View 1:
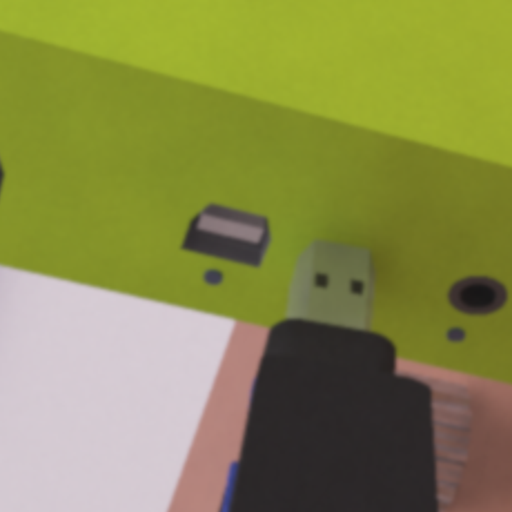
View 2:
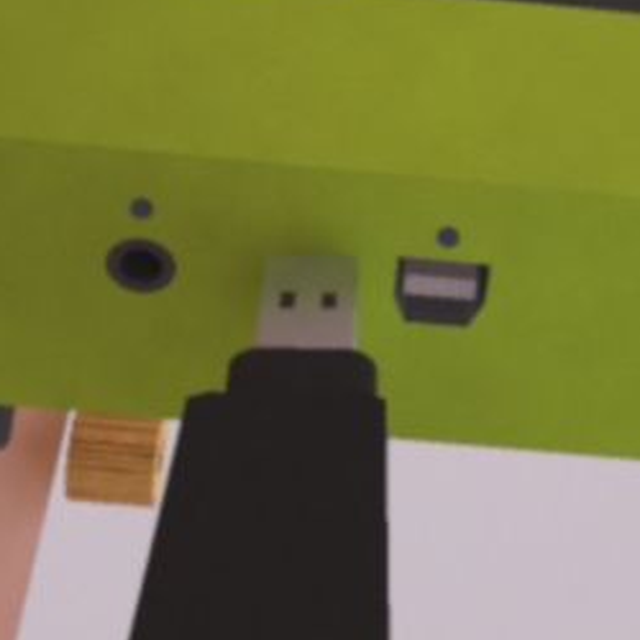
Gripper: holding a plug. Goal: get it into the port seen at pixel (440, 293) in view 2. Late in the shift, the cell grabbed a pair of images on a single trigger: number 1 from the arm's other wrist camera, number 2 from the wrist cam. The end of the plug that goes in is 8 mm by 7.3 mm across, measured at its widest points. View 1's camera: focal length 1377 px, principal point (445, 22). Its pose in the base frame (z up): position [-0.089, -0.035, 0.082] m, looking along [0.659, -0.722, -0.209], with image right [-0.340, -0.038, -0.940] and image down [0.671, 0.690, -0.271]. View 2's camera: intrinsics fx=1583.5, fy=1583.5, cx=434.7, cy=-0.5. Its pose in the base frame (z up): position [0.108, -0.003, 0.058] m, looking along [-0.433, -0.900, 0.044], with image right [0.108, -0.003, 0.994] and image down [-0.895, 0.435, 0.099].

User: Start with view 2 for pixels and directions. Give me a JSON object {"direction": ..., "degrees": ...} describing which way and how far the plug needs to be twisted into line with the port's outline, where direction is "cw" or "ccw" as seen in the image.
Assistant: {"direction": "cw", "degrees": 5}
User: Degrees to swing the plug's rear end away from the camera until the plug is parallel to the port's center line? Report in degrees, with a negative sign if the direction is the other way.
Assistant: -4
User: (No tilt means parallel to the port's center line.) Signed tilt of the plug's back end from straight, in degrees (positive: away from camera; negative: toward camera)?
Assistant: +4°
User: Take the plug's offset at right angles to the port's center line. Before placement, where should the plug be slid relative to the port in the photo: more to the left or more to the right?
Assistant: It should be slid more to the right.
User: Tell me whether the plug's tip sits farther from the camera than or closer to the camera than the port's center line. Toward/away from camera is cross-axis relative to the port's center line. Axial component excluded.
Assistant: Closer
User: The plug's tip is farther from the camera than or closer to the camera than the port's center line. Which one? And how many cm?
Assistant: Closer, 0.08 cm
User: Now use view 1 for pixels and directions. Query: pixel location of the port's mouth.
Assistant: (229, 234)
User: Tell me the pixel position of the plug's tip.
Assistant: (335, 267)
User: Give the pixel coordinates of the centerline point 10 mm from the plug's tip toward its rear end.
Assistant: (328, 342)
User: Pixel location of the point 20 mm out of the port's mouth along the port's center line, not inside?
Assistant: (200, 402)
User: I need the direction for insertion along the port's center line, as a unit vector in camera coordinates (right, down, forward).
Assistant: [0.01, -0.63, 0.78]
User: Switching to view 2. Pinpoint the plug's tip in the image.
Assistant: (313, 282)
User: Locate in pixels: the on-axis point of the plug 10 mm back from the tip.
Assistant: (306, 368)
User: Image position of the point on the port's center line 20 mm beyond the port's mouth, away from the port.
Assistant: (437, 464)
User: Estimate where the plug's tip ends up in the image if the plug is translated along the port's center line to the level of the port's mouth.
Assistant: (314, 278)
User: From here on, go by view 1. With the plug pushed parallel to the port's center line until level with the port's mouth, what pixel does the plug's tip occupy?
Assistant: (335, 263)
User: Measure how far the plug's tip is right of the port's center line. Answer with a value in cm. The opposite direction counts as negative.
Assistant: 1.10
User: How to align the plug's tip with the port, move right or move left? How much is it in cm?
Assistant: Left, 1.10 cm
